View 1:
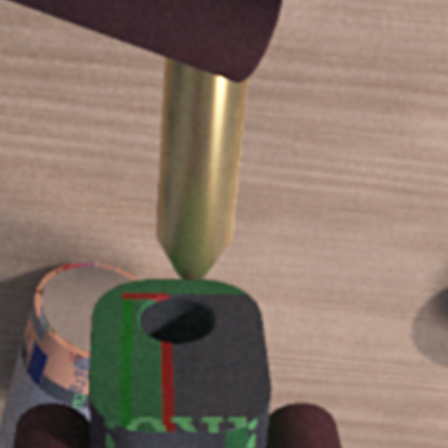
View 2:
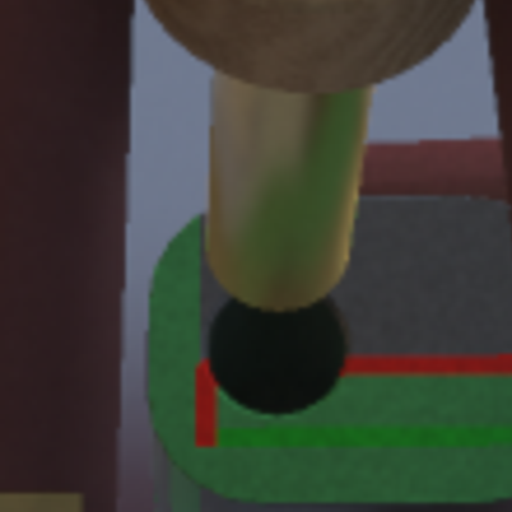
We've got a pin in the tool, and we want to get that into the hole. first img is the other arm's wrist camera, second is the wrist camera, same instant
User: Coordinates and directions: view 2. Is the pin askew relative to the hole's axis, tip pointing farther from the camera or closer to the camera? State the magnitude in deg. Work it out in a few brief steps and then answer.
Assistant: Tip at x=273, y=280
30 mm back along its center line: x=293, y=83
If it were straight, that would be at x=281, y=95
The difference has a component of 12.6 px farther from the camera
At about 13.91 px/mm, that's 12.6 / 13.91 = 0.9 mm
Its back end leans asin(0.9 / 30) = 2° that way, so its tip points closer to the camera
Answer: 2 deg closer

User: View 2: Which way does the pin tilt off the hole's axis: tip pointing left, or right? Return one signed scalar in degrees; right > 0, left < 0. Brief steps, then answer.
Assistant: Tip at x=273, y=280
30 mm back along its center line: x=293, y=83
If it were straight, that would be at x=281, y=95
The difference has a component of 11.1 px right
At about 15.53 px/mm, that's 11.1 / 15.53 = 0.7 mm
Its back end leans asin(0.7 / 30) = 1° that way, so its tip points left
Answer: -1

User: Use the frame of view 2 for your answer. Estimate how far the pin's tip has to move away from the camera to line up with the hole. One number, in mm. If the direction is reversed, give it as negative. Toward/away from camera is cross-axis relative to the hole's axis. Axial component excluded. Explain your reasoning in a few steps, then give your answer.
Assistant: View 2: tip at x=273, y=280, hole at x=276, y=346
View 1: tip at x=191, y=271, hole at x=176, y=318
Let g be the gap along the axis, d the offset away from view 2's camera, and s the offset to the right in view 2
s ≈ -0.4 mm
In view 2 it looks 4.7 mm out along the axis: 0.37 g + 0.93 d = 4.7
In view 1 it looks 6.6 mm out along the axis: 0.79 g - 0.01 d - 0.62 s = 6.6
Solving: g = 8.1 mm, d = 1.8 mm
Answer: -1.8
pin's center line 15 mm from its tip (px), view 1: x=198, y=179
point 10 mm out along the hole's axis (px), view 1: x=178, y=261
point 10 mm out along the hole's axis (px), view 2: x=278, y=294
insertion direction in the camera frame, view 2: [-0.01, 0.54, 0.84]
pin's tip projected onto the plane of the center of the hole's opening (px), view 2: x=272, y=322
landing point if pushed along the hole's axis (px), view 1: x=189, y=317
